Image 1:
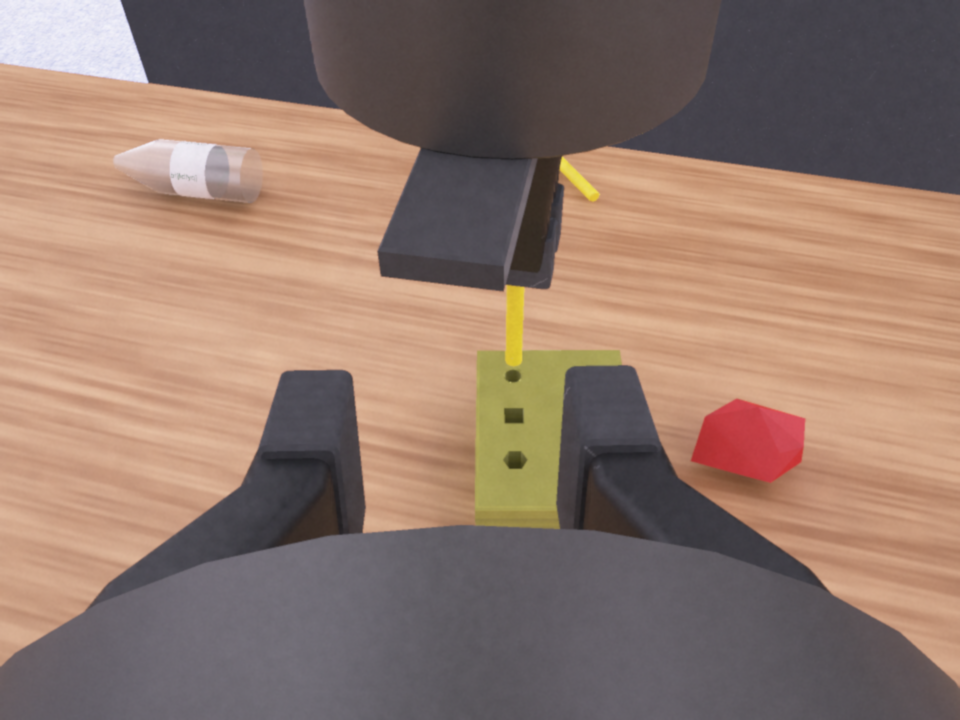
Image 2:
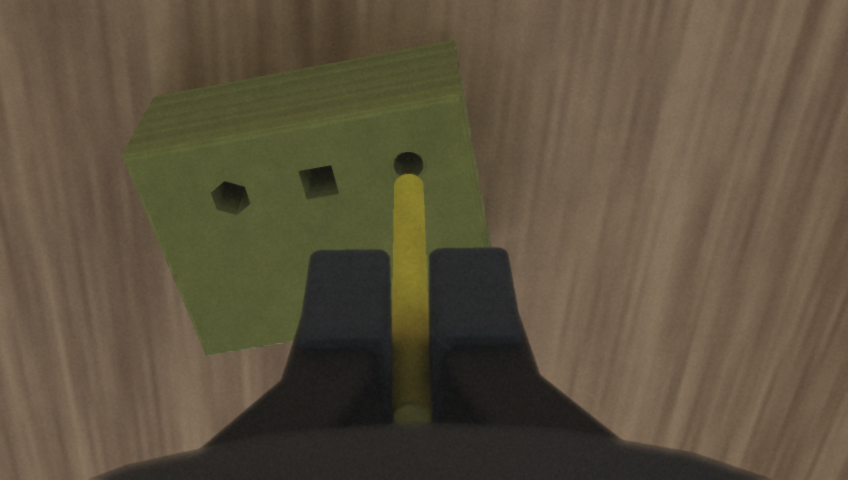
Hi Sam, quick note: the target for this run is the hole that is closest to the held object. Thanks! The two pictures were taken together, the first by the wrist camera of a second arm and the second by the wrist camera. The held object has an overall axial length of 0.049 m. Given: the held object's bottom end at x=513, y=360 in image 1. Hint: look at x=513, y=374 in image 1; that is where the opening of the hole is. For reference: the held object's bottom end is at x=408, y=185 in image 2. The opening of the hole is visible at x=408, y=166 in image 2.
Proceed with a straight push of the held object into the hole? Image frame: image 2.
Yes. It's lined up and straight, so slide it straight in.
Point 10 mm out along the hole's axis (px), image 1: x=513, y=350
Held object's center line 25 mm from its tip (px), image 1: x=515, y=294
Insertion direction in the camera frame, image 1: [0.01, 0.67, 0.74]
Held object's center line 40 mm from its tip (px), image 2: x=410, y=359
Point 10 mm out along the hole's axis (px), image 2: x=409, y=199
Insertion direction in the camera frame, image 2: [-0.03, -0.54, 0.84]
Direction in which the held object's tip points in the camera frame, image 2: [-0.03, -0.54, 0.84]
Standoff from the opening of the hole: 5.9 mm
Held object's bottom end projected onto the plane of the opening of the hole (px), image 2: x=408, y=167
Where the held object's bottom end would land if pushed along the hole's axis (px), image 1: x=513, y=375
